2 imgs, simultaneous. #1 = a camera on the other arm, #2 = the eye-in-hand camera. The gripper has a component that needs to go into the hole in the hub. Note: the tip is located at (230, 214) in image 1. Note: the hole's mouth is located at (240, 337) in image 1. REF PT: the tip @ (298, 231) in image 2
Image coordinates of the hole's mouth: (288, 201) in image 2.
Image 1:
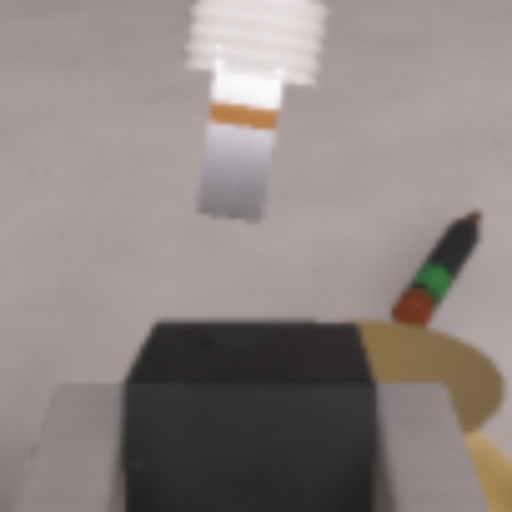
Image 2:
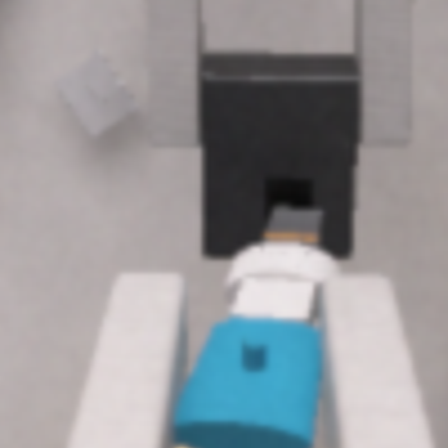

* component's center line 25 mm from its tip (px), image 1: (258, 14)
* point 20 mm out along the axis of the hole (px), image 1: (240, 185)
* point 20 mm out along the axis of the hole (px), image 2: (291, 242)
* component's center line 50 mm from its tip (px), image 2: (257, 370)
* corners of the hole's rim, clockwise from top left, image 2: (263, 177), (314, 178), (312, 225), (263, 224)
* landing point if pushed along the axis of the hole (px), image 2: (295, 198)
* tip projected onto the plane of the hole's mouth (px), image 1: (230, 338)

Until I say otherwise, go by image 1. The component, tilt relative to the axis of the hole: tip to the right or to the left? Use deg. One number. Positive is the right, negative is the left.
-8

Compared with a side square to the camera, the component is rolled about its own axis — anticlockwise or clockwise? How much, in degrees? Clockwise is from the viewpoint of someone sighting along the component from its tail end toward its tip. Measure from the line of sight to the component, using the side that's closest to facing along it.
Hard to tell from this view: somewhere between 10 degrees clockwise and 27 degrees anticlockwise. I'd look again from closer, or from another side.

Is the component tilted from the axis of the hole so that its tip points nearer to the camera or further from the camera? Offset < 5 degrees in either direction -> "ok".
ok

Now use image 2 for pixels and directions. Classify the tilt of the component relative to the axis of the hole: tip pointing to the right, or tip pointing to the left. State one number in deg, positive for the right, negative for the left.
8
